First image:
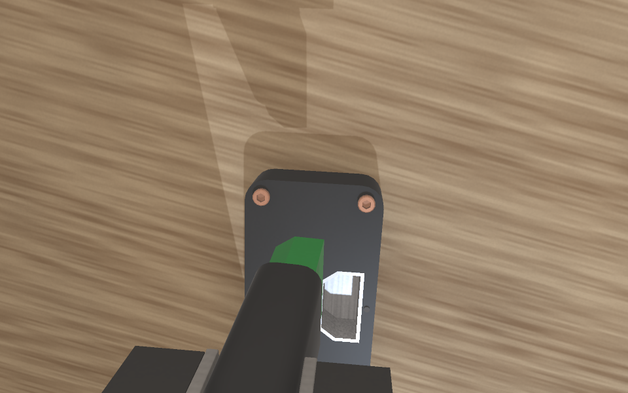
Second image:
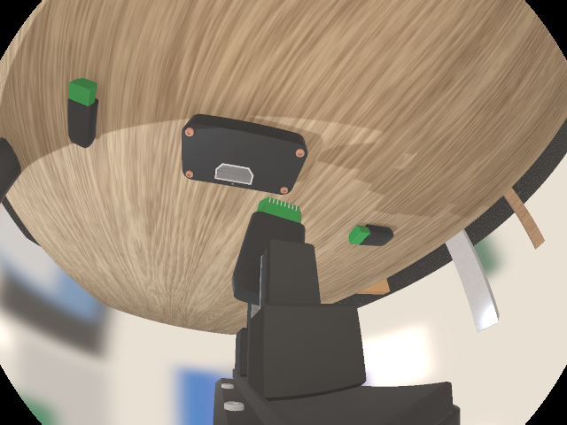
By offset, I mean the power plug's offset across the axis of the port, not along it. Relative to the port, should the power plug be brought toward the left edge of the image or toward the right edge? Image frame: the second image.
It should be brought toward the left edge.
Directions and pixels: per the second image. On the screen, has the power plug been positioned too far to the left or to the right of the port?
It has been positioned too far to the right.
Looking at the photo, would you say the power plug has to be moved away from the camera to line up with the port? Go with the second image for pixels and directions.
Yes
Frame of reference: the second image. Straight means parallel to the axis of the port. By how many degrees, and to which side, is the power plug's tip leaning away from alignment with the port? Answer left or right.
10 degrees, right
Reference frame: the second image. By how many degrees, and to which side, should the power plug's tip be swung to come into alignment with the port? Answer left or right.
10 degrees, left
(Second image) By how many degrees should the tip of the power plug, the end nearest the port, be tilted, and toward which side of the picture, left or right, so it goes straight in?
10° to the left
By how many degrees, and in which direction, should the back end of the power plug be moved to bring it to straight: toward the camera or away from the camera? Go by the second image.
6°, away from the camera
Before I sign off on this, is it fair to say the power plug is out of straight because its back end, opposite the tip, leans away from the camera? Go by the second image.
No
